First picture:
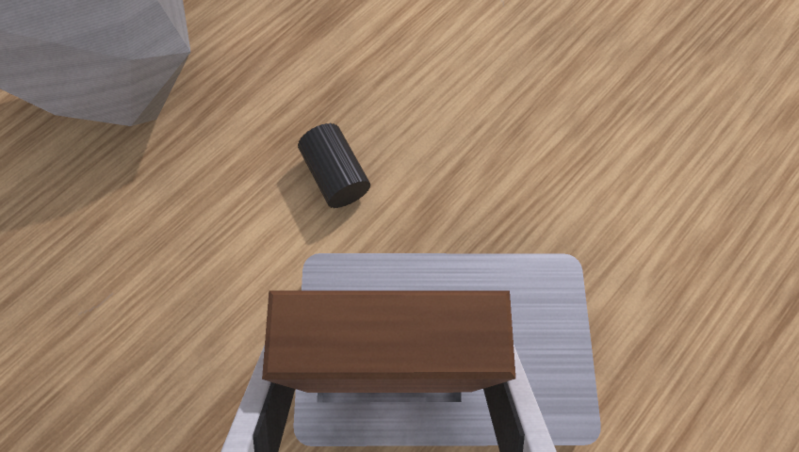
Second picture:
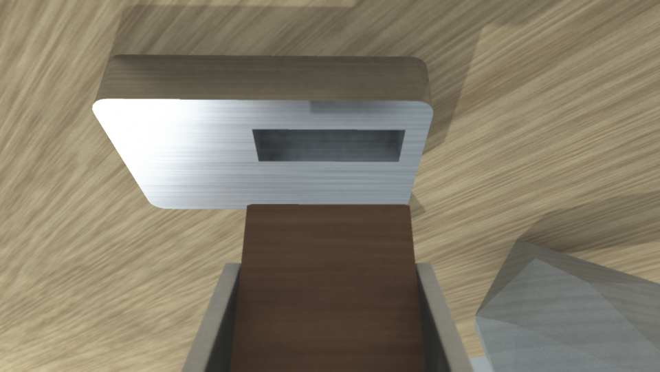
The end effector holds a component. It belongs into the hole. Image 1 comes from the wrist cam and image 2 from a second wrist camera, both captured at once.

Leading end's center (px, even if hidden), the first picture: (389, 363)
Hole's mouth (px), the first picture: (389, 374)
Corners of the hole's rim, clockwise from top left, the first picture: (319, 347), (459, 347), (461, 402), (316, 402)
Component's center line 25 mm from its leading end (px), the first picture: (389, 352)
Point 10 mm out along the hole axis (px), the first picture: (389, 371)
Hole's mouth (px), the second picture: (328, 146)
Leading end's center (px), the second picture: (328, 215)
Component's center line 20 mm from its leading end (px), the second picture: (328, 290)
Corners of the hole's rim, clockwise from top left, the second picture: (251, 129), (405, 129), (398, 161), (258, 161)
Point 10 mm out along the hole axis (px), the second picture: (328, 176)
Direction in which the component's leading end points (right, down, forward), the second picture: [-0.01, -0.85, 0.53]
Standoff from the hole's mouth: 21.2 mm
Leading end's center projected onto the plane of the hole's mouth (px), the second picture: (328, 149)
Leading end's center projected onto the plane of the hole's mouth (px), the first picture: (389, 370)
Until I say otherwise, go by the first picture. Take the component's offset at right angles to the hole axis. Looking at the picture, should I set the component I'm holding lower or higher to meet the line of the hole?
lower
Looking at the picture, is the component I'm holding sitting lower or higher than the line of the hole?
higher
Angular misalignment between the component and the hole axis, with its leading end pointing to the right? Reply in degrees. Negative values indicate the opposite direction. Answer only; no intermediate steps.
0.0
